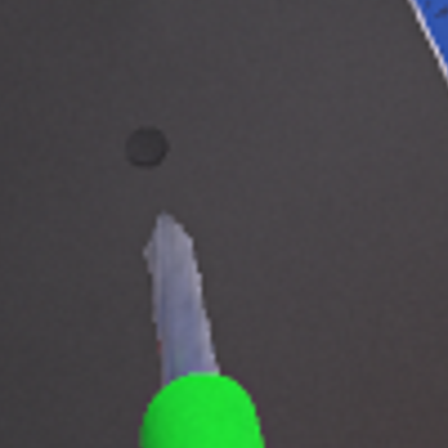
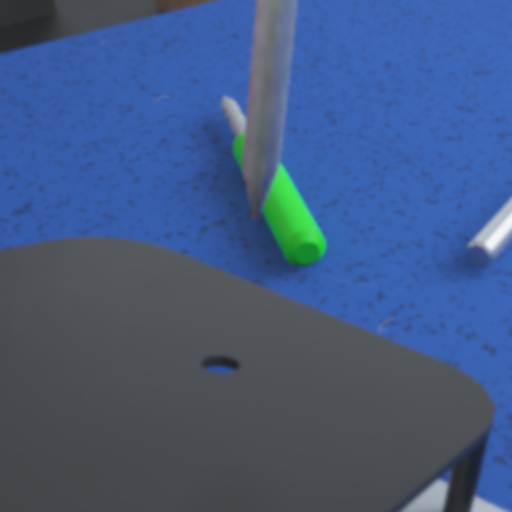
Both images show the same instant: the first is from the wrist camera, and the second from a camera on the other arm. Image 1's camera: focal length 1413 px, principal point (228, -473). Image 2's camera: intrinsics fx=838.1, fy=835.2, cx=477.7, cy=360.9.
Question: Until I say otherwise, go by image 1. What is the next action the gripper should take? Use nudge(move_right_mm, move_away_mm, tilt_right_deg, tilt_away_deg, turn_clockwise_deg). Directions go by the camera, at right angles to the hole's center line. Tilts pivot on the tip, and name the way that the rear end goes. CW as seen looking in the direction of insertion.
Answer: nudge(-0.8, 3.4, 0, 1, 0)
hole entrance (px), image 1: (146, 147)
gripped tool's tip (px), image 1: (163, 214)
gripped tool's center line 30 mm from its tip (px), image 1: (191, 382)
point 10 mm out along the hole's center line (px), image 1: (152, 187)
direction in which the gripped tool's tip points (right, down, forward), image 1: [-0.13, -0.03, 0.99]
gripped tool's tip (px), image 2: (255, 218)
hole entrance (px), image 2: (220, 364)
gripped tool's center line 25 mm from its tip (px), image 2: (273, 32)
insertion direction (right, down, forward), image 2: [-0.19, 0.88, 0.43]
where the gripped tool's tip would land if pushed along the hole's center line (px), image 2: (243, 362)
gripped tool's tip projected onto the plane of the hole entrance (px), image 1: (148, 120)
